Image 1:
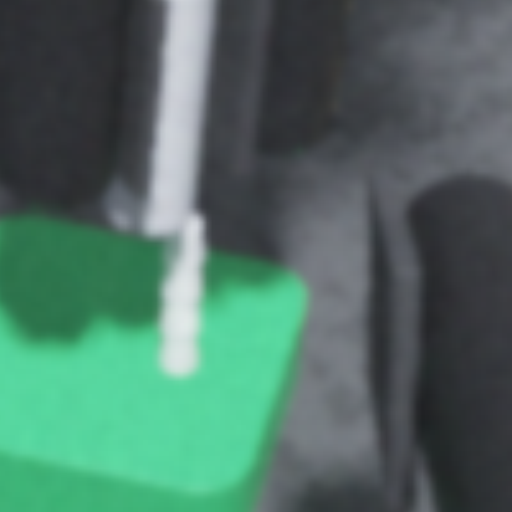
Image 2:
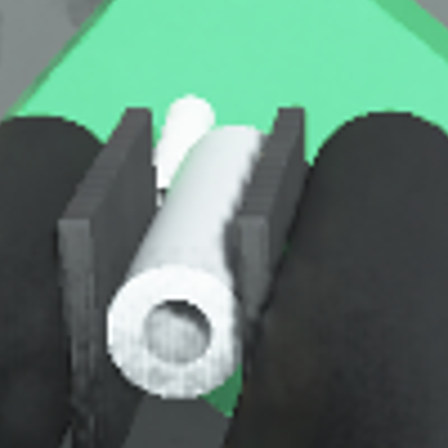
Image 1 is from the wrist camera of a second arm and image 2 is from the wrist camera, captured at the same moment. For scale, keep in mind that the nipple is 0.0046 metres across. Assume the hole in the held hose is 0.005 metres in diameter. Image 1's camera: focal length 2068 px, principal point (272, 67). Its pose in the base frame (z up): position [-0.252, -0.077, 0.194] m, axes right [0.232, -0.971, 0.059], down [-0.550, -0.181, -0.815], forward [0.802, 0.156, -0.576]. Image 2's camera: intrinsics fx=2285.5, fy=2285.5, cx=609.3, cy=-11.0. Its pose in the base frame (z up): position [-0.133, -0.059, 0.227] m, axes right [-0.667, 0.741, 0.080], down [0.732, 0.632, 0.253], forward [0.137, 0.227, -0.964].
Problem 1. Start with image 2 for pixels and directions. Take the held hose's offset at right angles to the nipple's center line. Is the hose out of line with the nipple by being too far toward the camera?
Yes

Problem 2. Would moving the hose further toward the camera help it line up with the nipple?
No

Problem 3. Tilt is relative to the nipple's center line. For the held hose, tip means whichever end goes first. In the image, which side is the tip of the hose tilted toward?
Right

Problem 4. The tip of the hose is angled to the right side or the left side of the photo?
It is angled to the right side.

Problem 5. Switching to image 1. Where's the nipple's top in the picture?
(184, 223)

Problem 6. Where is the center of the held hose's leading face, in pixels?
(148, 209)

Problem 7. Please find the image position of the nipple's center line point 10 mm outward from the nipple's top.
(187, 156)

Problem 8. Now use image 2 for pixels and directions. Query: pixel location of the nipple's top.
(165, 198)

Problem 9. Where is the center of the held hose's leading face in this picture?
(237, 180)

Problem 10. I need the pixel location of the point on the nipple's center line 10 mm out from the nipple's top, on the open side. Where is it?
(152, 239)

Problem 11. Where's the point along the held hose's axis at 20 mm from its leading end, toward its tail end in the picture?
(202, 268)

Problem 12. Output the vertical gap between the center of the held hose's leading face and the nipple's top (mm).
7.7

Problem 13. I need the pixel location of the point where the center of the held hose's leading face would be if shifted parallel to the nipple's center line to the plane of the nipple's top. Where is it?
(244, 151)

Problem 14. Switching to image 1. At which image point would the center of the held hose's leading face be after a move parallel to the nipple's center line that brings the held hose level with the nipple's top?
(147, 259)
